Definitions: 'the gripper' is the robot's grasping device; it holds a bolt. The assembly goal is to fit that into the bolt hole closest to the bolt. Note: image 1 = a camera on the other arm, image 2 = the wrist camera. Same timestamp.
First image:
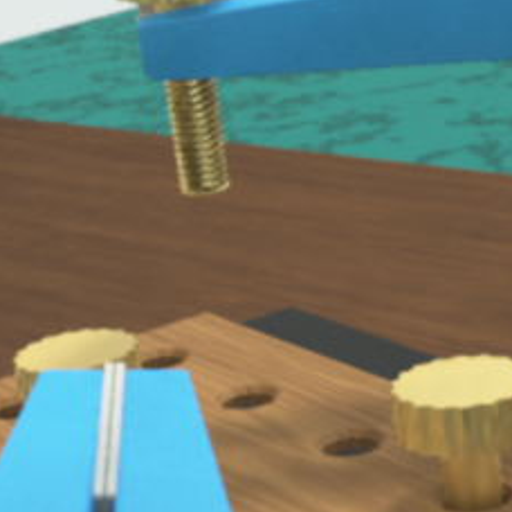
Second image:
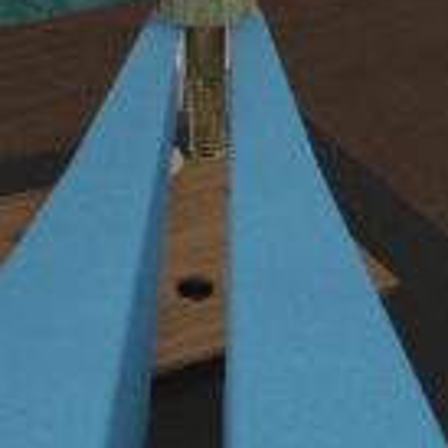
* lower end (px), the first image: (205, 187)
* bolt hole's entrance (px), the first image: (247, 397)
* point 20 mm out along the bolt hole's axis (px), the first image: (230, 280)
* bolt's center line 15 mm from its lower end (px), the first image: (192, 96)
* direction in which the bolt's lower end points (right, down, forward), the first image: [0.14, 0.90, 0.41]
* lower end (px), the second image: (208, 150)
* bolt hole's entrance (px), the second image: (194, 283)
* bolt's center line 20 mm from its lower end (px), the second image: (207, 63)
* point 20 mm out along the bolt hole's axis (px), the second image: (201, 215)
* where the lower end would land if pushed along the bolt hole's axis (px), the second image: (195, 278)
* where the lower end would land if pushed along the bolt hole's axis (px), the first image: (235, 398)
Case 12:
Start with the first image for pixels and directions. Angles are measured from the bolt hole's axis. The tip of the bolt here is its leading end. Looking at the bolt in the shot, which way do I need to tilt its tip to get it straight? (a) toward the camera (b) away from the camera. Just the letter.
a
